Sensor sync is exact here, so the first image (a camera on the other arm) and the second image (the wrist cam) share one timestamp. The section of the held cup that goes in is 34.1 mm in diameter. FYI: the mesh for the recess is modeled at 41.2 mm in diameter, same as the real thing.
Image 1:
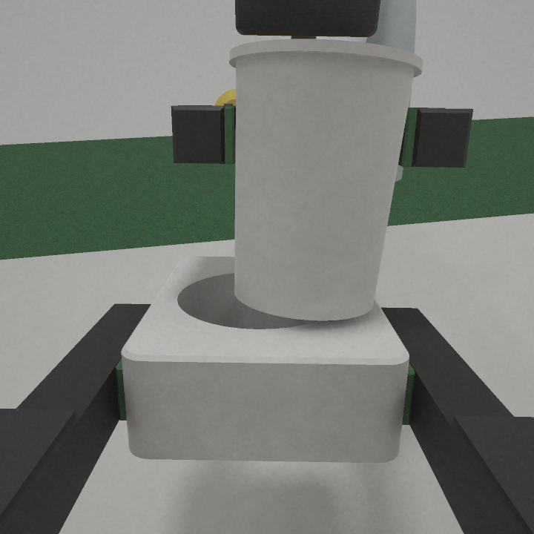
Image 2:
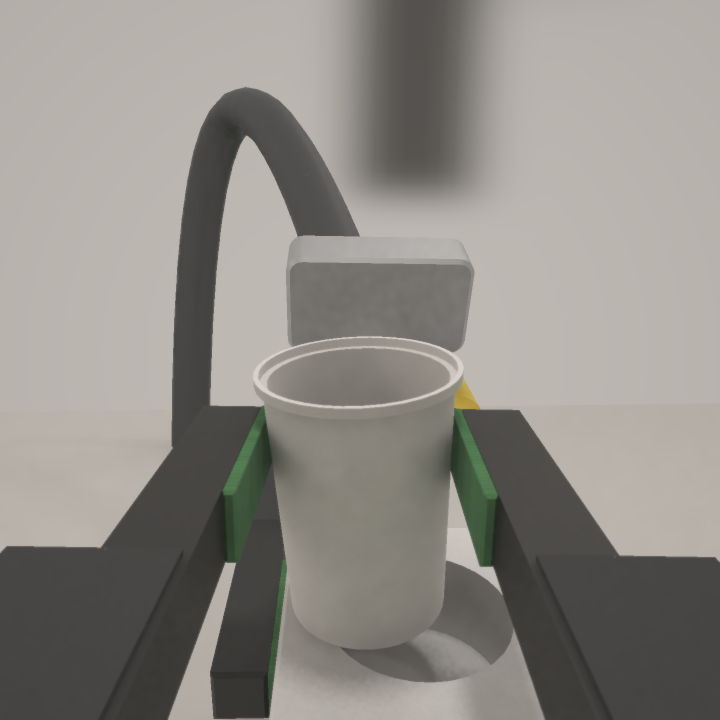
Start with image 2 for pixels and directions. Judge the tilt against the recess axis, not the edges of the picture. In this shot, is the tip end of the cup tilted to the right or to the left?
It's tilted to the right.
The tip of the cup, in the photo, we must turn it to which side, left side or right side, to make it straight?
left
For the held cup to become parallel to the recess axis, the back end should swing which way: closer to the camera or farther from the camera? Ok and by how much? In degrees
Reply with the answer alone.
2.3° farther
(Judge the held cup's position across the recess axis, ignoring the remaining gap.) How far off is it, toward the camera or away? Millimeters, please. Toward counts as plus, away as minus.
-2.7 mm
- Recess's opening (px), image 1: (258,295)
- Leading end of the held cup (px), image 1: (303,295)
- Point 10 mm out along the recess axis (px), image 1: (259,258)
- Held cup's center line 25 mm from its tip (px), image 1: (312,193)
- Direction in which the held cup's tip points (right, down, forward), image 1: [-0.06, 0.97, 0.24]
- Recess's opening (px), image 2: (418,609)
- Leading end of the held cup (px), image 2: (367,592)
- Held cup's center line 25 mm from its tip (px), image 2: (363,495)
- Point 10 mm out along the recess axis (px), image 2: (419,570)
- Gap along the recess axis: 1.8 mm
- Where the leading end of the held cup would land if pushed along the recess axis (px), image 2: (367,599)
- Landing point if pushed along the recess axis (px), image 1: (303,301)
